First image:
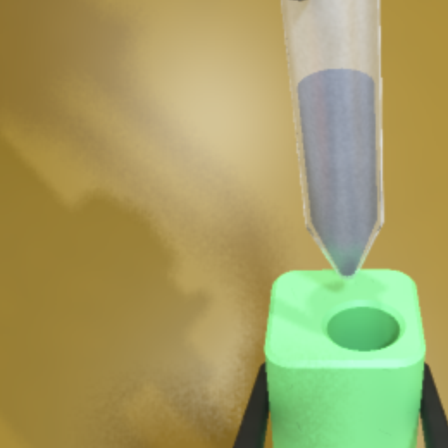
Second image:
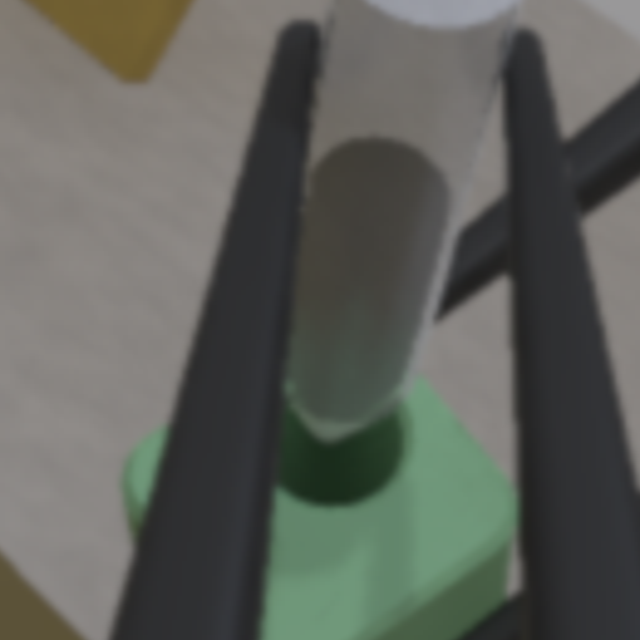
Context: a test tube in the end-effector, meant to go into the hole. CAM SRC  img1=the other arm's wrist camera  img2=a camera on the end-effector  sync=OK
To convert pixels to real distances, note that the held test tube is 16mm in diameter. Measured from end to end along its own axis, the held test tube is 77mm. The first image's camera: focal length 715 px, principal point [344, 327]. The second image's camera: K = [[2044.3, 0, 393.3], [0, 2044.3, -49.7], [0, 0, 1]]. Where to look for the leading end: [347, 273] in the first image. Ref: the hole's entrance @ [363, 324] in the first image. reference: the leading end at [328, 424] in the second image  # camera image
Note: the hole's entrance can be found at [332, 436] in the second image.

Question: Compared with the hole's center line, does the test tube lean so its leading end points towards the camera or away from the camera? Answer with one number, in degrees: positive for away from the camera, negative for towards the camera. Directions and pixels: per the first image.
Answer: 7

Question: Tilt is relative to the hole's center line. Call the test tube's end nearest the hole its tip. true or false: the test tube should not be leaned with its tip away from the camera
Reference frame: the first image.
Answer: true

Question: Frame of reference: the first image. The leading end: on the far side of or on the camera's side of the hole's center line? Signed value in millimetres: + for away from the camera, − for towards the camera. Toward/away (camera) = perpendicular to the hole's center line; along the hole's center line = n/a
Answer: 3

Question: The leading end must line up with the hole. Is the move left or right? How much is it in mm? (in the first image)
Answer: 4 mm right

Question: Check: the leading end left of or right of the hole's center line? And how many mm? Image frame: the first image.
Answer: 4 mm left

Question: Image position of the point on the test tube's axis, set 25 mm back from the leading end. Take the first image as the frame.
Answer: [341, 174]

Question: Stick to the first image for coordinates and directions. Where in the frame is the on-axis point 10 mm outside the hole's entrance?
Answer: [364, 287]

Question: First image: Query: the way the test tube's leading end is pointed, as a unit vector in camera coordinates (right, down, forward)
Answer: [0.05, 0.71, 0.70]

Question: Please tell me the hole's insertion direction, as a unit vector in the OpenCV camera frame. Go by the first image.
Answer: [0.00, 0.79, 0.61]

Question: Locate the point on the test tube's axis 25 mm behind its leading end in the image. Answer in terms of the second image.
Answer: [356, 299]

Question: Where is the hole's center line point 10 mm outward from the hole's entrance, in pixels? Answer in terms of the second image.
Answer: [331, 393]

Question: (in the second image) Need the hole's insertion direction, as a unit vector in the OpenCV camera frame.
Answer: [-0.01, 0.66, 0.75]

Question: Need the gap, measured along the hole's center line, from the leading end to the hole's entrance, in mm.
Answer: 12

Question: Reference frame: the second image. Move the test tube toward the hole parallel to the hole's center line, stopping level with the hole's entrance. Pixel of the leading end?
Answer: [329, 473]

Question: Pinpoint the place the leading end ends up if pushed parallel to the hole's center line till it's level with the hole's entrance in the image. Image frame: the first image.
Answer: [347, 316]

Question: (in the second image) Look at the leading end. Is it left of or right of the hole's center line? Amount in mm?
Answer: 0 mm
